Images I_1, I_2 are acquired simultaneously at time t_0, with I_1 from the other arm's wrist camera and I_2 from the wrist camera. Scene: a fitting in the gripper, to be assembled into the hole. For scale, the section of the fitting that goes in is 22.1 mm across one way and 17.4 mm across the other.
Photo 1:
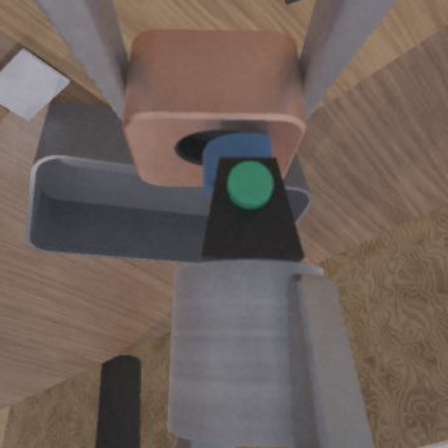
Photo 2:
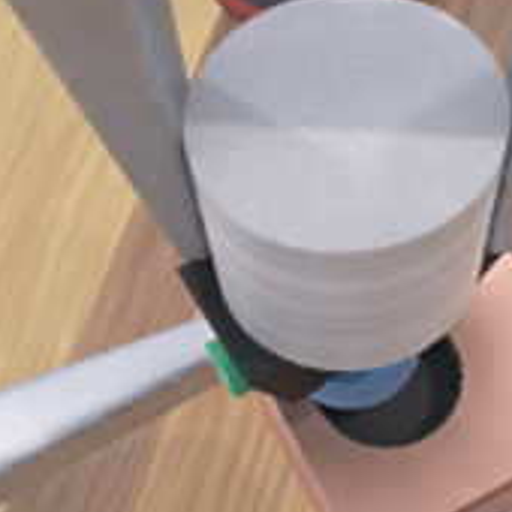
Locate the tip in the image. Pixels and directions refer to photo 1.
(244, 149)
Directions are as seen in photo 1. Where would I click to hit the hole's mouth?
(219, 150)
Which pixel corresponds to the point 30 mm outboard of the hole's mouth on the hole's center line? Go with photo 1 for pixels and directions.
(219, 262)
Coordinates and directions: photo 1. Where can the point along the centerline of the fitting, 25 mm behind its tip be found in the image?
(246, 243)
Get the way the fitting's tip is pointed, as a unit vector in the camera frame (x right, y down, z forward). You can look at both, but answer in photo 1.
[0.01, -0.90, 0.44]
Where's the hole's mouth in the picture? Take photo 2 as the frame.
(385, 374)
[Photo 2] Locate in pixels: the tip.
(350, 346)
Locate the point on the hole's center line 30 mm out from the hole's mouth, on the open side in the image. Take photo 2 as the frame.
(384, 291)
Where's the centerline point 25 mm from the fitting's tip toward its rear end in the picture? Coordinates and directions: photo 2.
(348, 273)
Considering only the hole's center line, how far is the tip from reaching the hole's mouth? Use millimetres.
0.9 mm
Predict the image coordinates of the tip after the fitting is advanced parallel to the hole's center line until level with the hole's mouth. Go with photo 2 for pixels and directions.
(350, 348)
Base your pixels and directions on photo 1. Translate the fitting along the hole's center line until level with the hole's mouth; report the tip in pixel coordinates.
(244, 146)
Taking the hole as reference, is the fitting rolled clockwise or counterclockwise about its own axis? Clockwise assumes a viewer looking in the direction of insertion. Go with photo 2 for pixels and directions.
counterclockwise
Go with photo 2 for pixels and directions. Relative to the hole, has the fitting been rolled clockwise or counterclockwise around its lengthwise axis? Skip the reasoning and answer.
counterclockwise
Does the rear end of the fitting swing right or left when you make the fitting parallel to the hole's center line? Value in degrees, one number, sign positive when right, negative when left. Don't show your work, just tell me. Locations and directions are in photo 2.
-2
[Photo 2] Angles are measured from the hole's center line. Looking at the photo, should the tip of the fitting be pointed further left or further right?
It should be pointed further right.
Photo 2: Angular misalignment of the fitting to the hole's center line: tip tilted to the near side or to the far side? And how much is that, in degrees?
near side, 1°
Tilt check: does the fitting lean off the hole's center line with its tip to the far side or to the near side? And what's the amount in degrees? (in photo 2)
near side, 1°
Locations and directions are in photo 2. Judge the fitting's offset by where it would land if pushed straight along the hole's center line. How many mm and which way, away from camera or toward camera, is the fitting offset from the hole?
4.8 mm away from the camera.
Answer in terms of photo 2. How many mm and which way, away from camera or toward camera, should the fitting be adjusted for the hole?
4.8 mm toward the camera.
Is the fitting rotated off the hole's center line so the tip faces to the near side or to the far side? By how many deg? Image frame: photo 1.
near side, 2°
